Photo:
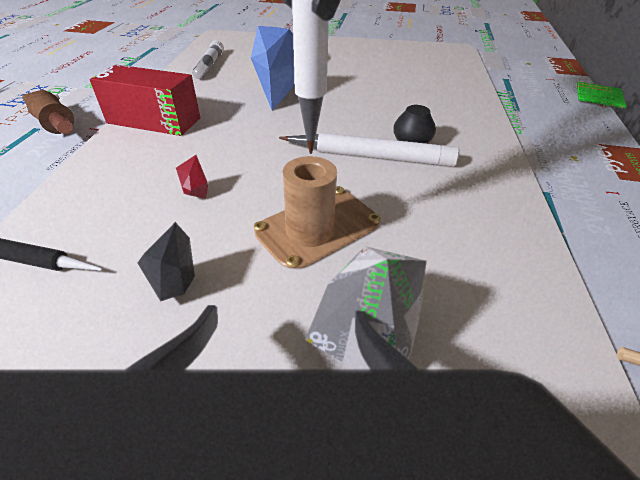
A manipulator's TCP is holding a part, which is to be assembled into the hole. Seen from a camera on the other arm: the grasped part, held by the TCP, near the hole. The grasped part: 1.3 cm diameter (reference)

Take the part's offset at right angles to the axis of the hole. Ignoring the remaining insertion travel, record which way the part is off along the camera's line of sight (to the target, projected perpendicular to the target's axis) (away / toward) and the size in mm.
Toward, 3 mm
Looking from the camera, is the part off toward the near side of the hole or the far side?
Near side
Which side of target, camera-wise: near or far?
Near.
